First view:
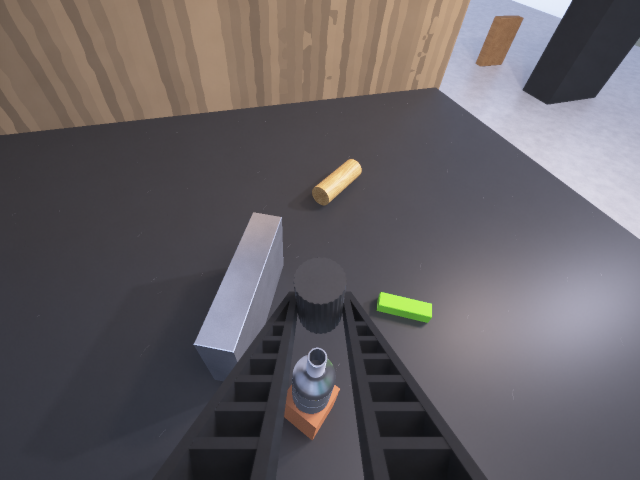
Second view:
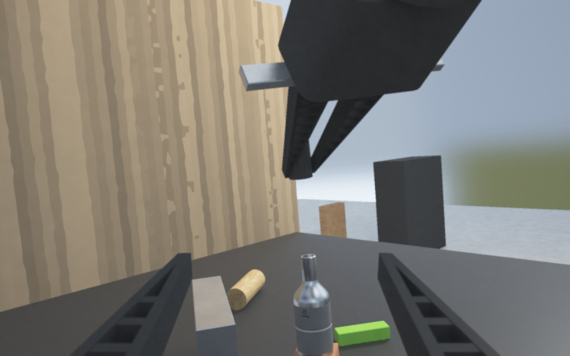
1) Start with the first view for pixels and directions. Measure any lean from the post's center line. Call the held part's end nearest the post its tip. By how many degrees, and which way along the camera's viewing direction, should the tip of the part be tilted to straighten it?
5° toward the camera
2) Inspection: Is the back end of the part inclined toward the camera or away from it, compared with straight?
The back end is inclined 5° toward the camera.
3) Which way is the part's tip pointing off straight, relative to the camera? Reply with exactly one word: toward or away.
away
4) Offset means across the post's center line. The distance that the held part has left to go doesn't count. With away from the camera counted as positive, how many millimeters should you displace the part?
4.5 mm
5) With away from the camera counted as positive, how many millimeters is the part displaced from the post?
-4.5 mm
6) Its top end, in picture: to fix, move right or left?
right
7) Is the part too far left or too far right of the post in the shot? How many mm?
Left, 2.1 mm
